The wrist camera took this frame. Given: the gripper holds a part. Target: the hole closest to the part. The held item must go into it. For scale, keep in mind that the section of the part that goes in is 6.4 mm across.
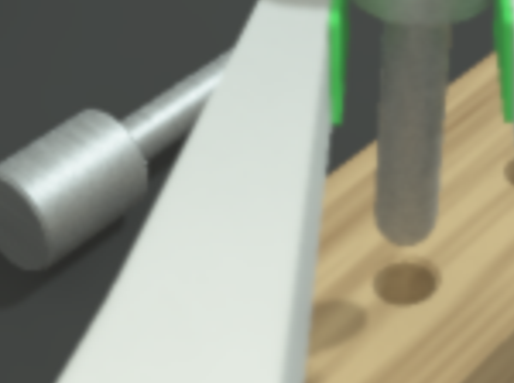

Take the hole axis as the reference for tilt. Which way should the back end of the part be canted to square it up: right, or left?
It should be canted left.

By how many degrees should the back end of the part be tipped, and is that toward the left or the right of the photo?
3°, toward the left.

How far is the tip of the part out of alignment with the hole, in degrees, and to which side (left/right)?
3 degrees, left

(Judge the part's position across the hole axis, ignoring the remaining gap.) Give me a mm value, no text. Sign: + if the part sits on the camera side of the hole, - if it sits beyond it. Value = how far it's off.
2.5

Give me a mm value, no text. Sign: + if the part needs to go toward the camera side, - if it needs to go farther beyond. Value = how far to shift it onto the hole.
-2.5
